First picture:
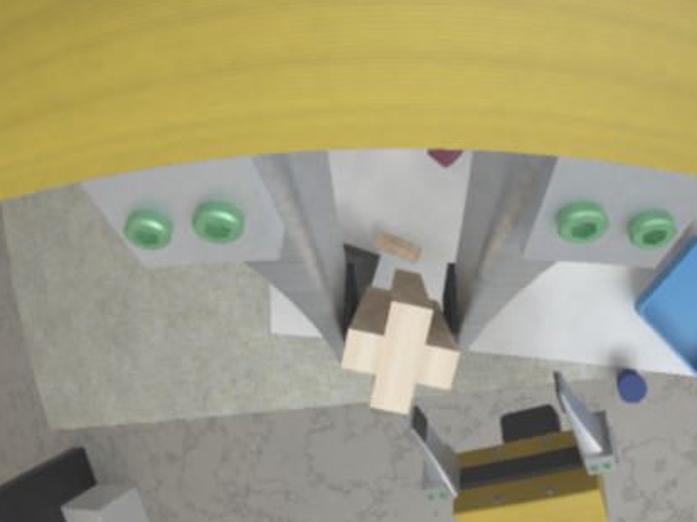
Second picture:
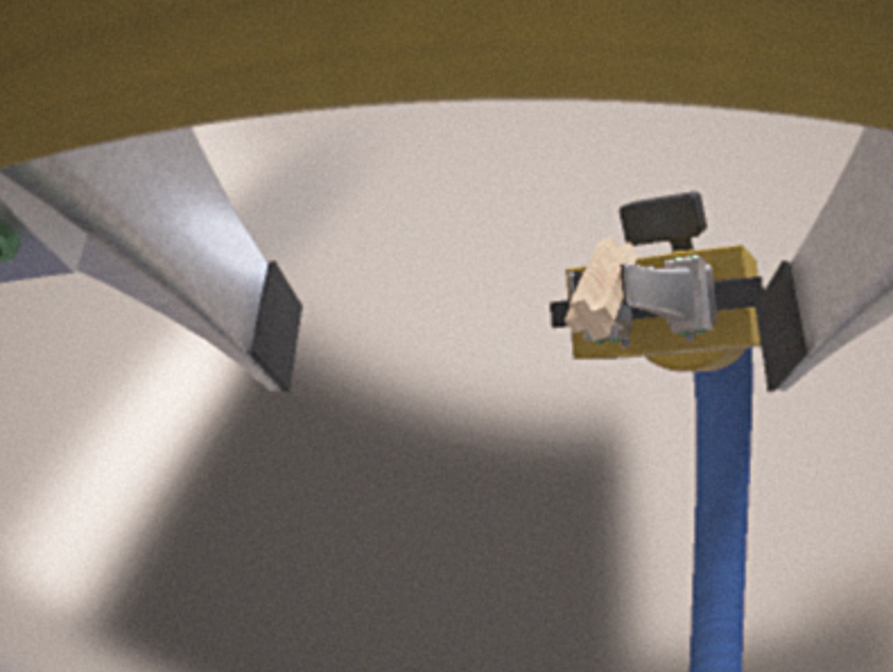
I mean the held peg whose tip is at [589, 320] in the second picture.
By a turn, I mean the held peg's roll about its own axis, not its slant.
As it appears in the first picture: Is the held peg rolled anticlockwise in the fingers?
no

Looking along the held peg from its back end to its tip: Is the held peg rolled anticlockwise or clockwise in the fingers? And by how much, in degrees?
12.3° clockwise
